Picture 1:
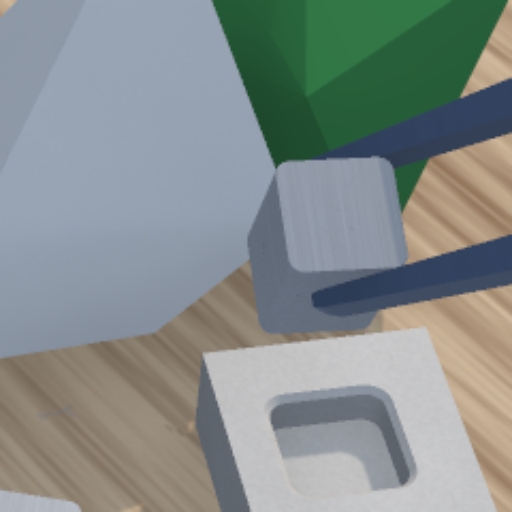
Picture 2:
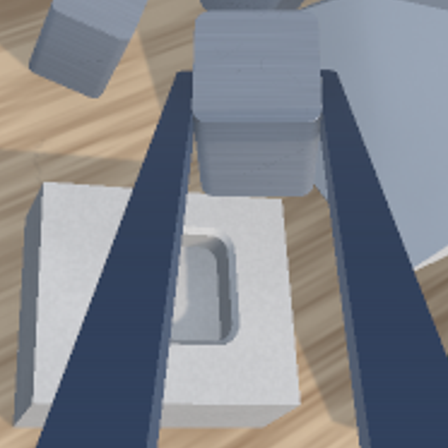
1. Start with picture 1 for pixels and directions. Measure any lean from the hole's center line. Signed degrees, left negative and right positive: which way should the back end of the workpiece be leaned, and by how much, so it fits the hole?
-8°

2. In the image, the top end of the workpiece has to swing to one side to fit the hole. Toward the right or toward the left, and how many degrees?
Toward the left, 8°

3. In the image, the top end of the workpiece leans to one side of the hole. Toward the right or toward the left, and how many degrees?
Toward the right, 8°

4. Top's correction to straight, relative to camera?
19° away from the camera.

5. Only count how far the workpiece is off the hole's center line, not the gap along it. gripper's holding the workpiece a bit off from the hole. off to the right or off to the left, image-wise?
to the left

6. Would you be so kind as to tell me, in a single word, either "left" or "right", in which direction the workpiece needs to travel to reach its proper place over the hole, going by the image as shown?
right

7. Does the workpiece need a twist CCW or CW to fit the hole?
It needs a 4° twist CCW.

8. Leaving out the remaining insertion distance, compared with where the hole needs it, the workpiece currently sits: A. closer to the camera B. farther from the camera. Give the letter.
A
